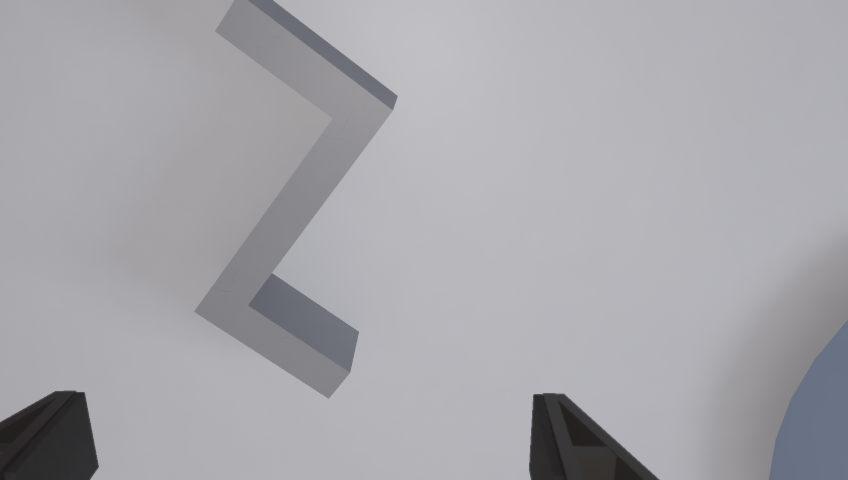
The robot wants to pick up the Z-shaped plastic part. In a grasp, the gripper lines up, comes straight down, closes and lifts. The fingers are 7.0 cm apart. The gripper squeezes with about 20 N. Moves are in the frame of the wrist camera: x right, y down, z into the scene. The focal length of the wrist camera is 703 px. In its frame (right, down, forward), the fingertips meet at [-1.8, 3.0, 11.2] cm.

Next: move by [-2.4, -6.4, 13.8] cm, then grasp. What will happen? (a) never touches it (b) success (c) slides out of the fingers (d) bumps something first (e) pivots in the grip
b
